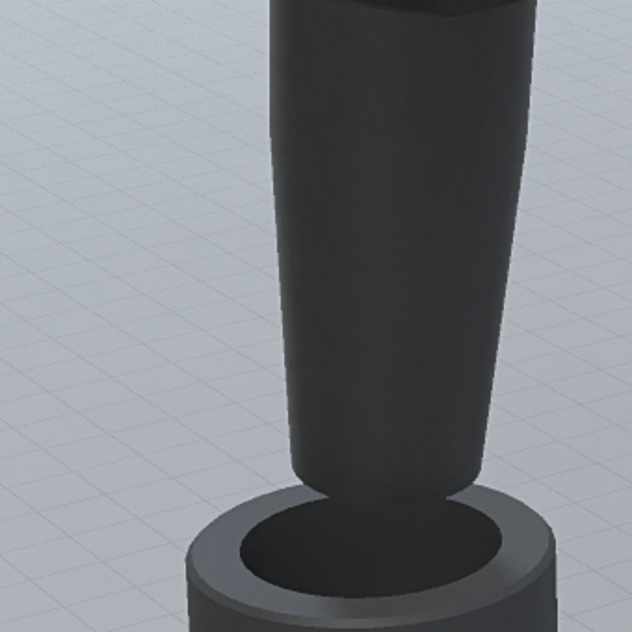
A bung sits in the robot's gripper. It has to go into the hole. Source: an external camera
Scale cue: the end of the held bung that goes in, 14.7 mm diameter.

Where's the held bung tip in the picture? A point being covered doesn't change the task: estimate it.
(386, 462)
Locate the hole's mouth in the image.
(371, 543)
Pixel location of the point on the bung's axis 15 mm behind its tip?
(395, 229)
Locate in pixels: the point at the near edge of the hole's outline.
(373, 597)
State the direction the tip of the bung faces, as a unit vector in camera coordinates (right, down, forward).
[-0.08, 0.93, 0.35]
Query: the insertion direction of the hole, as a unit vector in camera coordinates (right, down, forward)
[0.00, 0.96, 0.28]
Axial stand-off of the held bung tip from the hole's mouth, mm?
4.7 mm
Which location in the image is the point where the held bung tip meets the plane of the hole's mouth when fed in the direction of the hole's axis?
(389, 536)
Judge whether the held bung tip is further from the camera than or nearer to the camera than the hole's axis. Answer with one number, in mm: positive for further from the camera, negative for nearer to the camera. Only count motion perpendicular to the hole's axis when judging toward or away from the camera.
0.9
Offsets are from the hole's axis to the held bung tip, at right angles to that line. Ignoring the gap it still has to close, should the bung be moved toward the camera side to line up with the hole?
Yes
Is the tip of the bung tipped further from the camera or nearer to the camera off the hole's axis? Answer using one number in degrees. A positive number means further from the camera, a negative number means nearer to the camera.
4
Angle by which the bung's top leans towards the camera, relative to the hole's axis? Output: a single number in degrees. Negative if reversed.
4
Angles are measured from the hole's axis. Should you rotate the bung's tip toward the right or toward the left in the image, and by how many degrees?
Toward the right, 4°
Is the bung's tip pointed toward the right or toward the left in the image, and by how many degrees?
Toward the left, 4°
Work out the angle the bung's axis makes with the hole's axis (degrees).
6
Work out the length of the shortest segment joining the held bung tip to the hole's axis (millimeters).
1.4
